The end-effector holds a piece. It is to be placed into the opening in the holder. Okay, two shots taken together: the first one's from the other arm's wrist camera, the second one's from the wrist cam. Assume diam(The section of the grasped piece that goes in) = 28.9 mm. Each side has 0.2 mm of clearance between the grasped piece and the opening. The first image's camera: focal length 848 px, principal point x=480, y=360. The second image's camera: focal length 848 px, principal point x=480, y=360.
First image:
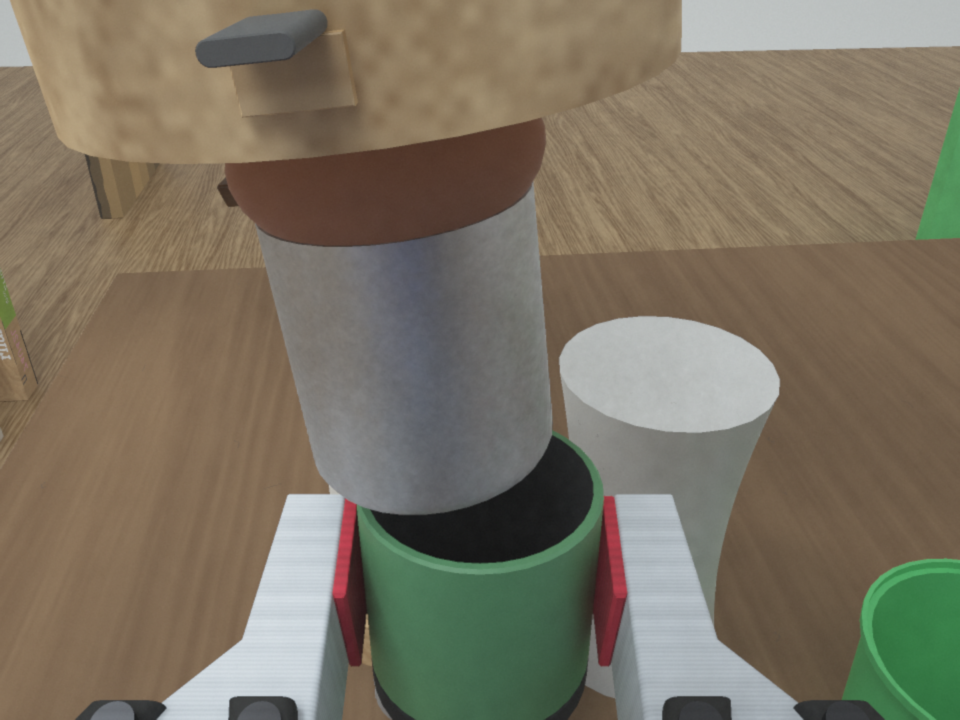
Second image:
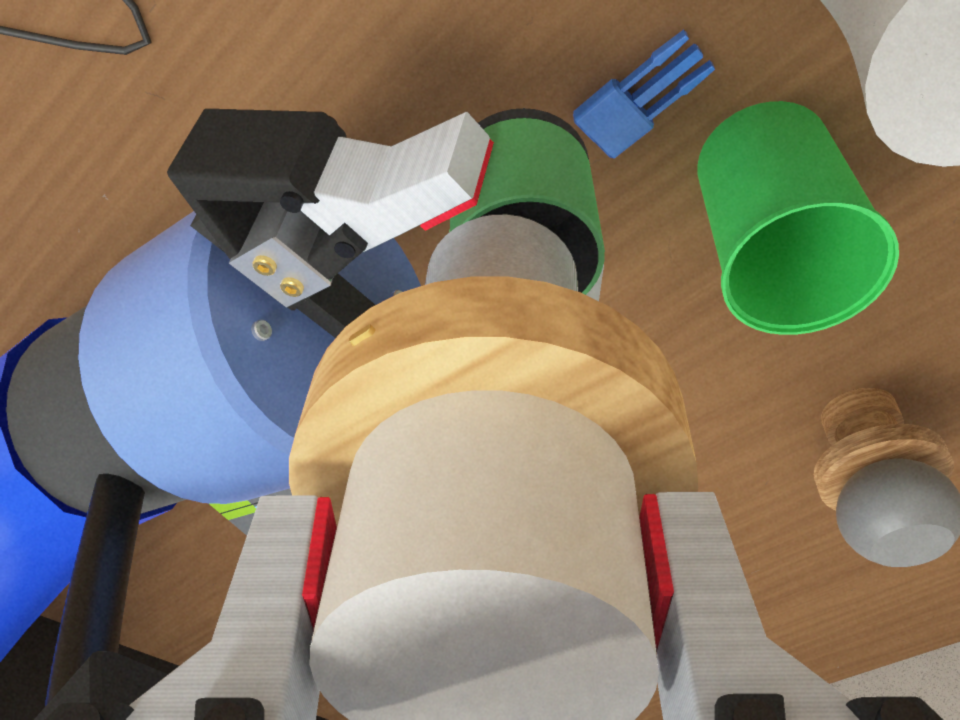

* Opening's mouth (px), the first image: x=479, y=482
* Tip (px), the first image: x=434, y=441
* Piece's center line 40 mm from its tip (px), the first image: x=380, y=109
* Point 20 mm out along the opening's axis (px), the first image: x=479, y=348
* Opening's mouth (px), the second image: x=526, y=261
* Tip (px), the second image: x=501, y=276
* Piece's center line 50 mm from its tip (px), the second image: x=492, y=462
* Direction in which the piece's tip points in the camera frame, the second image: [0.05, -0.63, 0.77]
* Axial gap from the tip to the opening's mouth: 8.3 mm
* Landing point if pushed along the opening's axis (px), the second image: x=501, y=250
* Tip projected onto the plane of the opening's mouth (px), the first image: x=436, y=494
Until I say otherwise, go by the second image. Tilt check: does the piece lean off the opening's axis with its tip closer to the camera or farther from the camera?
Farther
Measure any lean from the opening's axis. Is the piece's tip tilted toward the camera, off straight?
No.
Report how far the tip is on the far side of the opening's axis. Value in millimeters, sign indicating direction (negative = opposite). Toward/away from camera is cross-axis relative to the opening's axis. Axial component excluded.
-3.2
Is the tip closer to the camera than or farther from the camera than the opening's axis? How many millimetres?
Closer, 3.2 mm
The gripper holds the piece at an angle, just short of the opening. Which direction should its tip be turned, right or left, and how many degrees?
Left, 2.4 degrees
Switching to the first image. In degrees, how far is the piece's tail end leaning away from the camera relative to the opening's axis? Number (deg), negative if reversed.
1.7
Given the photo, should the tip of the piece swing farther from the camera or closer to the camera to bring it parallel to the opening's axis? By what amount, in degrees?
Farther, 1.7 degrees
